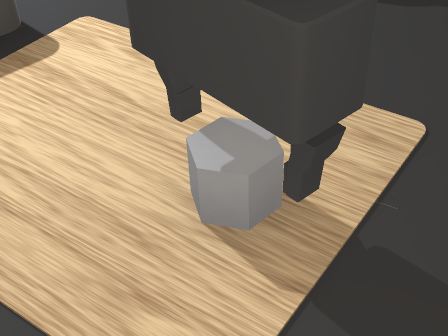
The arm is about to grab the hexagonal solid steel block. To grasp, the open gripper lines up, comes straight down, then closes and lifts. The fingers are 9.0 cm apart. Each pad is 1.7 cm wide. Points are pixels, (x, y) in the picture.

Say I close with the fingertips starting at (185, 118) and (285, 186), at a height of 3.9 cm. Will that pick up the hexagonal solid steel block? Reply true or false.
true
